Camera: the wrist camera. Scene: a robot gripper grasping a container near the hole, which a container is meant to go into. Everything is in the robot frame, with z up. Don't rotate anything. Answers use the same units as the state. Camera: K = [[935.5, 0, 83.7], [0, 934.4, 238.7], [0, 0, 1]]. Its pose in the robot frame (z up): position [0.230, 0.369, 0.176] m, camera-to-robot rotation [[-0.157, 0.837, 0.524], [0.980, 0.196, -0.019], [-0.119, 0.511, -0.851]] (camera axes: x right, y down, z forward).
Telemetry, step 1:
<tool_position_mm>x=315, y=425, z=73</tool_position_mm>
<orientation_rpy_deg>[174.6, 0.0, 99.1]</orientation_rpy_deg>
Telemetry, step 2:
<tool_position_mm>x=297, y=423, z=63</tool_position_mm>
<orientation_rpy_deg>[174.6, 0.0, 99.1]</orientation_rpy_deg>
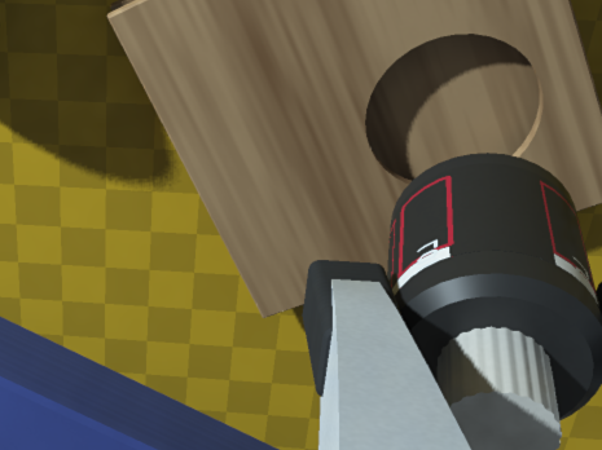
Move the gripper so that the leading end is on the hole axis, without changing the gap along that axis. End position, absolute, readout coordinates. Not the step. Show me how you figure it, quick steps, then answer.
Now at x=297, y=423, z=63
Move by x=-5, y=1, z=0
x: 297 - 5 = 292
y: 423 + 1 = 424
z: 63 + 0 = 63
Final answer: x=292, y=424, z=63
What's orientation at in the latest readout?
[174.6, 0.0, 99.1]
